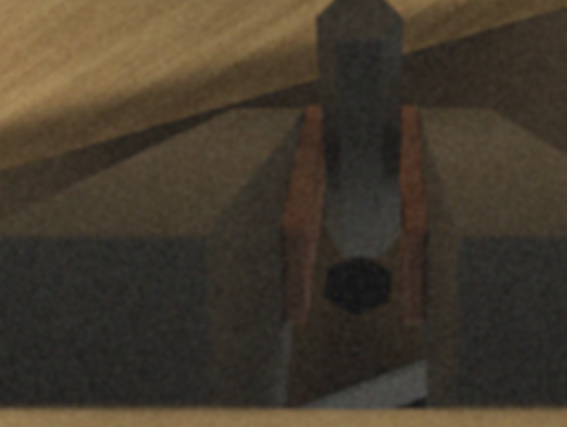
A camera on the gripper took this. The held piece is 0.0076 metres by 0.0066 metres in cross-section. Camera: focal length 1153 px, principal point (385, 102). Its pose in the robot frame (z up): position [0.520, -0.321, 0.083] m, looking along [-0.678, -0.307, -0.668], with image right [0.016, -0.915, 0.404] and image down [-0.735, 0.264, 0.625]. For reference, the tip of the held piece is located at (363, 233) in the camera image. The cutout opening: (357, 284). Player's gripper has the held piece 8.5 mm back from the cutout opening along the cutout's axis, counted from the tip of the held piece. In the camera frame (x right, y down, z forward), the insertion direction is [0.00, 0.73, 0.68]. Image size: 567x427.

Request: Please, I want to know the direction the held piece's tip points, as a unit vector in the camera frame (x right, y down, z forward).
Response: [0.00, 0.73, 0.68]
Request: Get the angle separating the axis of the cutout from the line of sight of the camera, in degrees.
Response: 38
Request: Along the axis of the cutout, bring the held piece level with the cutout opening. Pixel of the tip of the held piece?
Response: (364, 284)
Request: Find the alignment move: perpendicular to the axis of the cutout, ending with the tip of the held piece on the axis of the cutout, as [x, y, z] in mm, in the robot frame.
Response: [0.0, 0.7, -0.3]
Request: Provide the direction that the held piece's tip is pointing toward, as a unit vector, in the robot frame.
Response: [-1.00, -0.02, 0.00]
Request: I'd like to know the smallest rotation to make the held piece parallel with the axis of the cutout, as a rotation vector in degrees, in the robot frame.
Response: [0, 0, 0]
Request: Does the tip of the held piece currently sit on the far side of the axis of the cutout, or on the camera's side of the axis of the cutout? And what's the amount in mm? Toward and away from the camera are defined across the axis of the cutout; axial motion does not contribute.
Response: 0.0 mm
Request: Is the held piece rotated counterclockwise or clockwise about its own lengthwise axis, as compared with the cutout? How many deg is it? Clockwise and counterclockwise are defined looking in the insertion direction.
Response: 24 degrees clockwise
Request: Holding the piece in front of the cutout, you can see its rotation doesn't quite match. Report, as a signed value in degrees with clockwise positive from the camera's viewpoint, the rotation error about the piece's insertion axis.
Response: +24 degrees
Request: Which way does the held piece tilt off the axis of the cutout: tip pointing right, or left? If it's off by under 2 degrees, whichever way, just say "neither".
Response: neither
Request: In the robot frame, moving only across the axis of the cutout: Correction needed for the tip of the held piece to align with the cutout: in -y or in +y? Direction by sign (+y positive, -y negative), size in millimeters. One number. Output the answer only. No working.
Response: +0.7
